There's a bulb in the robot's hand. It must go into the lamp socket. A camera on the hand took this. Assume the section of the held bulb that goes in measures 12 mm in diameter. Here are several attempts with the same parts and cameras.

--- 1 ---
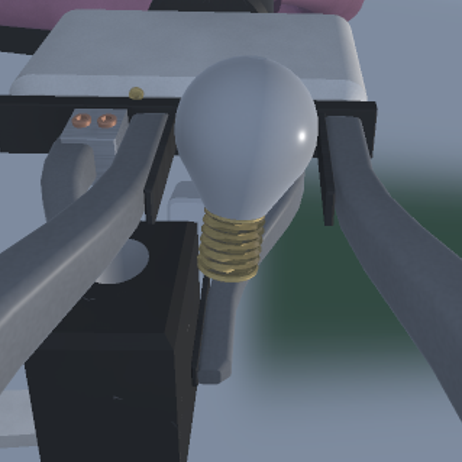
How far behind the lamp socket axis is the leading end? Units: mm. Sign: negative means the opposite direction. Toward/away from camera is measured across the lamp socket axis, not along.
-10
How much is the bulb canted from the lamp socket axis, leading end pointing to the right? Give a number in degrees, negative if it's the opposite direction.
-9.8
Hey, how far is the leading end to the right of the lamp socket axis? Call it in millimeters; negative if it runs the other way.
21
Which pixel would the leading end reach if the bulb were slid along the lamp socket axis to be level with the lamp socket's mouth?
(227, 282)

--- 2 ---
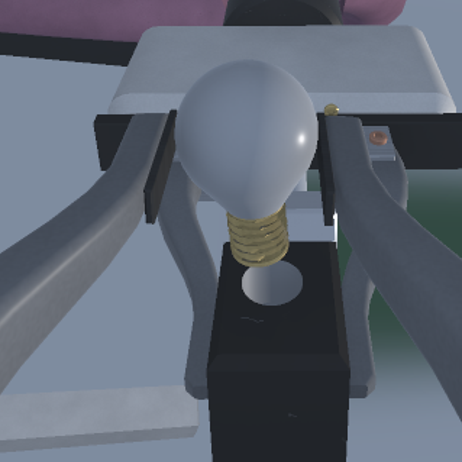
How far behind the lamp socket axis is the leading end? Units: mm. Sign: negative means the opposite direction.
0
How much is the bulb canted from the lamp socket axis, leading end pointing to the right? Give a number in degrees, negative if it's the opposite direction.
4.2
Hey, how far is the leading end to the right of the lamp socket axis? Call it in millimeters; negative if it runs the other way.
-2
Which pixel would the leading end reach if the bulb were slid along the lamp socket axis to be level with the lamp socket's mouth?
(261, 280)

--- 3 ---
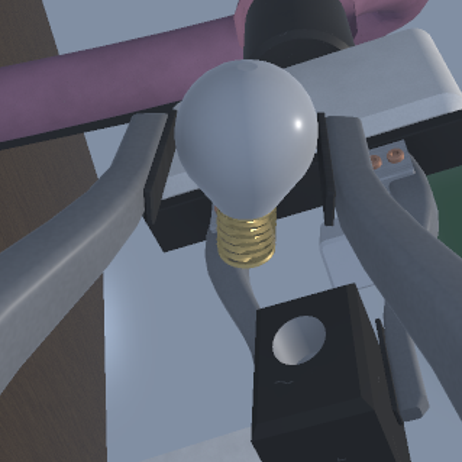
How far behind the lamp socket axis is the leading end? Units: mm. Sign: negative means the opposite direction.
-4
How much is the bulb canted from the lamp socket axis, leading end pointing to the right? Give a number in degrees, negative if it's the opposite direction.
-19.5
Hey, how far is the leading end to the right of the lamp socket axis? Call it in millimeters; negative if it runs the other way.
-2
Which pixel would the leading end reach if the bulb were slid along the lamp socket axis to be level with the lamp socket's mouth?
(297, 358)

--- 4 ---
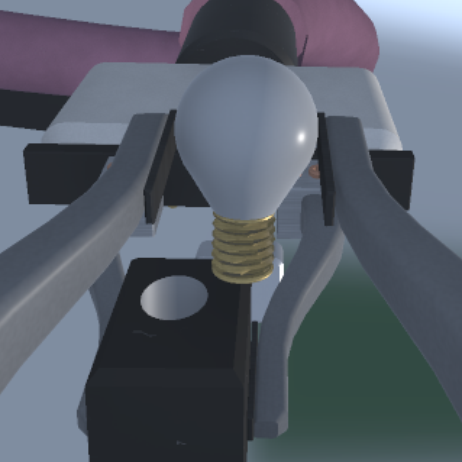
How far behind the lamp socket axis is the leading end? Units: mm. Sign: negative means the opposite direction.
-2
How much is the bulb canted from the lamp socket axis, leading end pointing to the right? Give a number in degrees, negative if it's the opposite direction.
-1.6
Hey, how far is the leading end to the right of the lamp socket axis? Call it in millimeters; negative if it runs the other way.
13
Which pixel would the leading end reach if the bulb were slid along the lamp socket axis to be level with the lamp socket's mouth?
(242, 300)

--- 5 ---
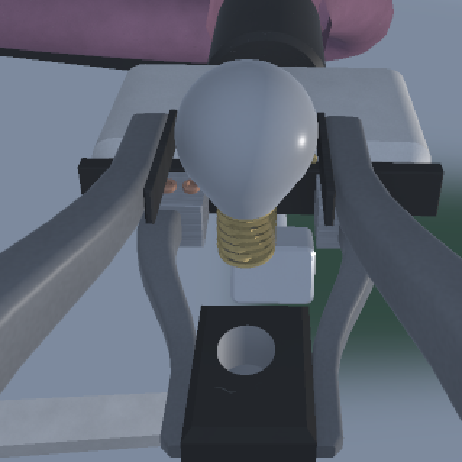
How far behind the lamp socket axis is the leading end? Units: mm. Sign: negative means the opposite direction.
0
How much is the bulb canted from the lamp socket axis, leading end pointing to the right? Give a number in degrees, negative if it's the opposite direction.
0.0
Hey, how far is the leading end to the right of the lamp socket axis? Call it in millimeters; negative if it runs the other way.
0
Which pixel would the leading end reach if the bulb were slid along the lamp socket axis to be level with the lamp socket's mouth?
(246, 349)

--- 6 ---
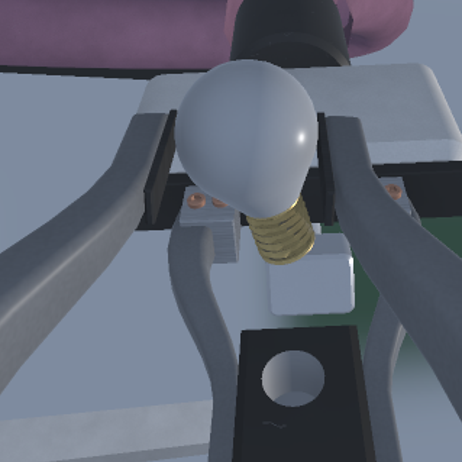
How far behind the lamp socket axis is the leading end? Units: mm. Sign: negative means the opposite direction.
10
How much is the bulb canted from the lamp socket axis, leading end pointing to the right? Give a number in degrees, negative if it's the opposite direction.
13.6
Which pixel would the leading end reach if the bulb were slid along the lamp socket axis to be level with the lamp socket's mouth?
(292, 337)

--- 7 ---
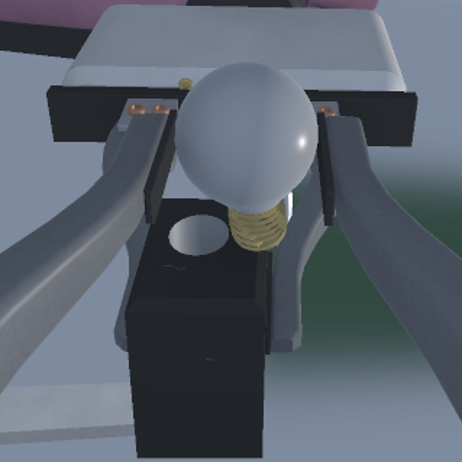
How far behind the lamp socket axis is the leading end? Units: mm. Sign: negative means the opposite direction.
-2
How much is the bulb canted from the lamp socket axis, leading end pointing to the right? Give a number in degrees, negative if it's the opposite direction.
6.1
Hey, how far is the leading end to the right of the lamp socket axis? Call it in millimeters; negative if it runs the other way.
13
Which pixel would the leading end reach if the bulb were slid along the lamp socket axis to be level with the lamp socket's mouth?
(259, 236)
